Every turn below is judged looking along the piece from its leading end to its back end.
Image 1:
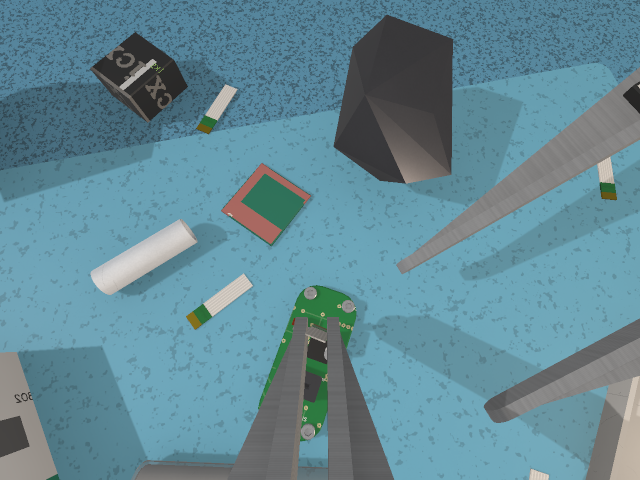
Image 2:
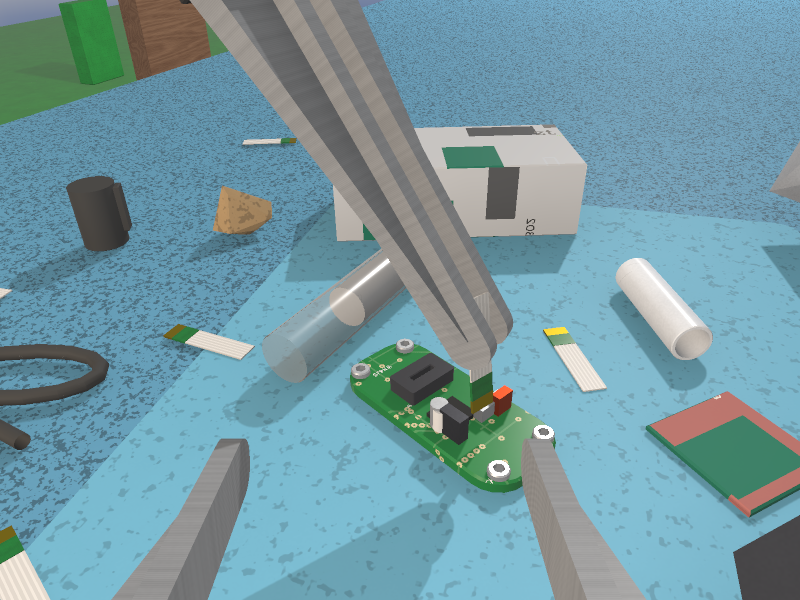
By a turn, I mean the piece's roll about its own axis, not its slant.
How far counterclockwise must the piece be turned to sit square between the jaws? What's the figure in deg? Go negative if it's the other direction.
-21

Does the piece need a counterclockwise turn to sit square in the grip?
no

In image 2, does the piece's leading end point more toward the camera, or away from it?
away
